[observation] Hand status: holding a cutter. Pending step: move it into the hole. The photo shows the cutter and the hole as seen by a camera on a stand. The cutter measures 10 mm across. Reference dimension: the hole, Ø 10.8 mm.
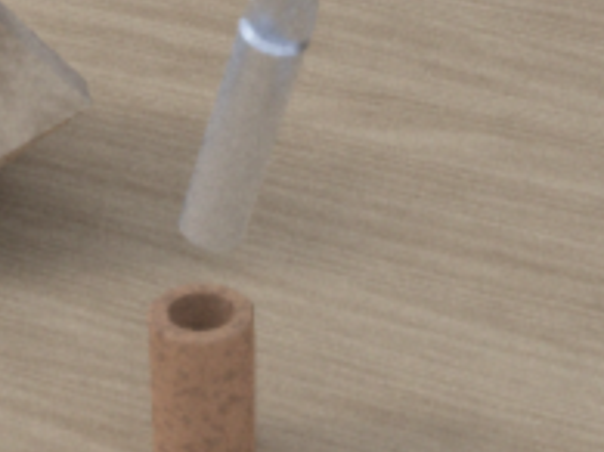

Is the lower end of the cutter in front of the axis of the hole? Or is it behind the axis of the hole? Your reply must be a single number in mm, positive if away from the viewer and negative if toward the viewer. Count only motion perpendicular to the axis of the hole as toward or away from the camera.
-8
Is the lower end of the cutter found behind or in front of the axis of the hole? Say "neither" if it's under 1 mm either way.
in front
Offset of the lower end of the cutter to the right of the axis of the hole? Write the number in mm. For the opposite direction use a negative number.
2
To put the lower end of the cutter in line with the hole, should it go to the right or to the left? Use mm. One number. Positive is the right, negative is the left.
-2
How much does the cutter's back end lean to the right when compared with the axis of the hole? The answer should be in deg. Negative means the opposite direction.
14
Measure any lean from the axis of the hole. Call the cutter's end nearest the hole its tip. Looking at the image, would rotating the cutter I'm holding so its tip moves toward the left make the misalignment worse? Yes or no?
Yes
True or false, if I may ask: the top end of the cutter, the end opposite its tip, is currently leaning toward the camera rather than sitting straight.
True
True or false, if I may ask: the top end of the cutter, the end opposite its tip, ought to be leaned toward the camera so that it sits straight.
False
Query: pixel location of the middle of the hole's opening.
(200, 311)
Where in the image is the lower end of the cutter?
(209, 232)
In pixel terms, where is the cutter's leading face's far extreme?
(210, 214)
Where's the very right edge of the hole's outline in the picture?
(235, 310)
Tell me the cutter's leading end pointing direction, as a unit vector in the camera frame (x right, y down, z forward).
[-0.25, 0.65, 0.72]
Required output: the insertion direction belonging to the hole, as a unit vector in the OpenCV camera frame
[0.00, 0.80, 0.60]
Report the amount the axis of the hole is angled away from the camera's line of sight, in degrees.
56°
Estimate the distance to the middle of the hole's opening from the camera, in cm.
35.1 cm
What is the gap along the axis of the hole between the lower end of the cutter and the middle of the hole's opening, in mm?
20 mm
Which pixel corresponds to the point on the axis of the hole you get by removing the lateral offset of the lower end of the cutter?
(197, 203)
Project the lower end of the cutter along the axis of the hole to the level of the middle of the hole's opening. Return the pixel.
(212, 341)
